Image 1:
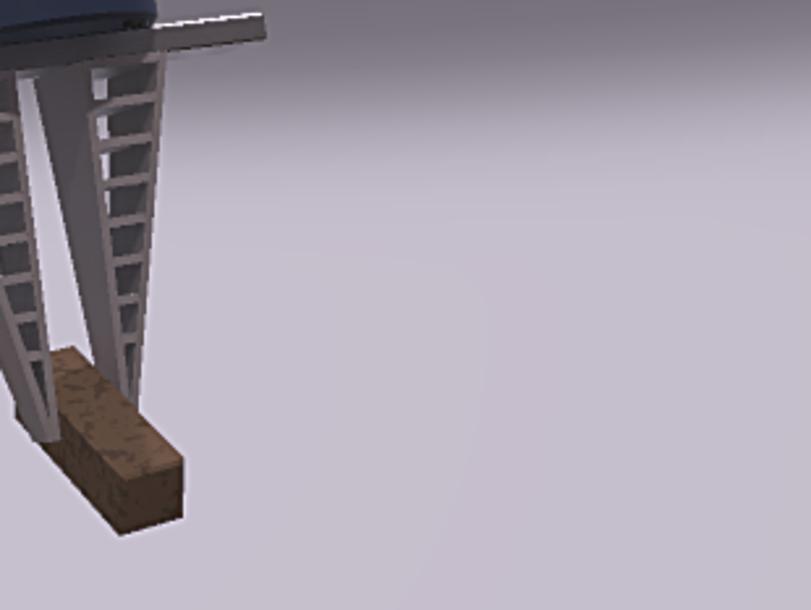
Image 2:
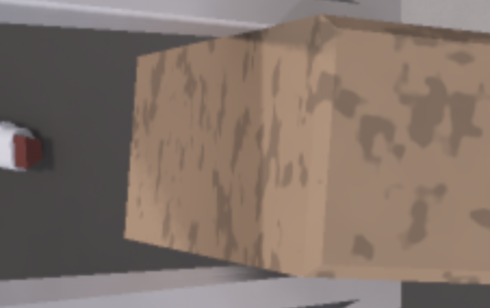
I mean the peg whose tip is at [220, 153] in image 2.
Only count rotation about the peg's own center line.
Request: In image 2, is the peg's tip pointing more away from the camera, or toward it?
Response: Away
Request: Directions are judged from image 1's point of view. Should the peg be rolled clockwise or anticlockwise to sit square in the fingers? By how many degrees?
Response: 4.0 deg clockwise
